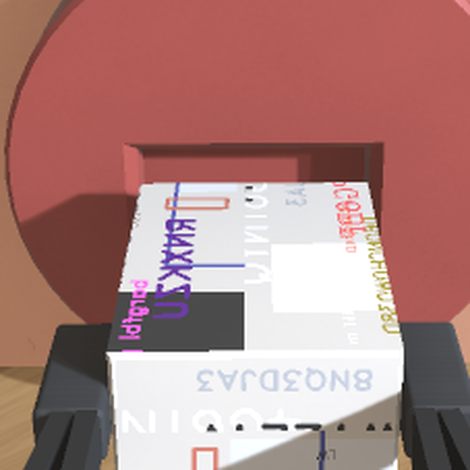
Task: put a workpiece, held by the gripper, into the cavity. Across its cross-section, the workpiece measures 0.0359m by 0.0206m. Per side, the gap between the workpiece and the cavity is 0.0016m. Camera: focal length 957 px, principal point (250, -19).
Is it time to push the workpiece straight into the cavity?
Yes. It's lined up and straight, so slide it straight in.

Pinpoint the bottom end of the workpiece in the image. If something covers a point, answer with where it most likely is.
(254, 236)

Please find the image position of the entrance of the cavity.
(254, 215)

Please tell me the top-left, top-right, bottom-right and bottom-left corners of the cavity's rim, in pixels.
(135, 154), (371, 153), (367, 274), (142, 275)

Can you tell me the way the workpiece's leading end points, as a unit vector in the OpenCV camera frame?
[0.00, -0.33, 0.94]

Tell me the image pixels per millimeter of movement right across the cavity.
5.9

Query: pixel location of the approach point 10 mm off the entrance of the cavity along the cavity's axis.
(254, 251)

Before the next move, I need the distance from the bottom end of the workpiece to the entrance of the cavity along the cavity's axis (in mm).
6.7 mm

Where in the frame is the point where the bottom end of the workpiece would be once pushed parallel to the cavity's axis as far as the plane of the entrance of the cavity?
(254, 213)

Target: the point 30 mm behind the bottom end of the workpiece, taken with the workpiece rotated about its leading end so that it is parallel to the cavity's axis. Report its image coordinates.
(255, 368)

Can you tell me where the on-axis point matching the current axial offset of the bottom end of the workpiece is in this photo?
(254, 239)
